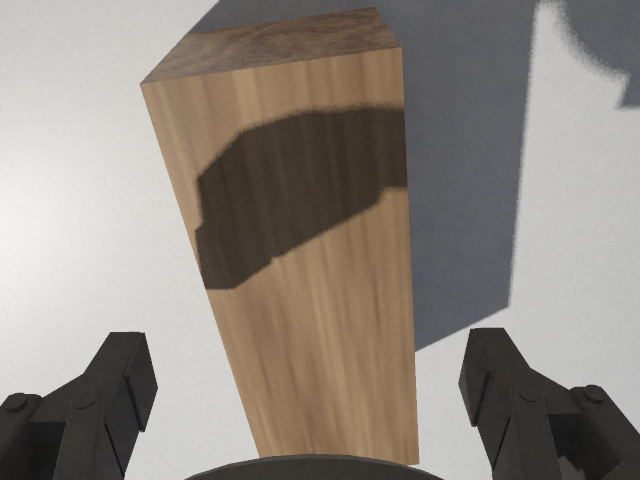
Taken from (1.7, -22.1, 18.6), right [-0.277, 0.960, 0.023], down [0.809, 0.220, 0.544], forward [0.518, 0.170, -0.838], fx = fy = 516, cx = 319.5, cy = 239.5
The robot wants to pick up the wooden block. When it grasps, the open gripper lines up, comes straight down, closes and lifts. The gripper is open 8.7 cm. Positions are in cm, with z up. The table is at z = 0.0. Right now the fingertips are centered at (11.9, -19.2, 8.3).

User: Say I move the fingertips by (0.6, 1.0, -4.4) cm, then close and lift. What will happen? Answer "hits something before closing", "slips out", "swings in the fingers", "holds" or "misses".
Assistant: holds

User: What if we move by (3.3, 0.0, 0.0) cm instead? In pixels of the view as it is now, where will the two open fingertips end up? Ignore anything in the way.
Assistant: (140, 434) and (418, 430)

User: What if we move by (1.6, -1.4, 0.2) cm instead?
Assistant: (94, 397) and (398, 392)

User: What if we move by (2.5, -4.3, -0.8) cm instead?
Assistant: (5, 371) and (294, 367)

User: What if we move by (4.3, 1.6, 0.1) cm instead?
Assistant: (187, 462) and (453, 458)
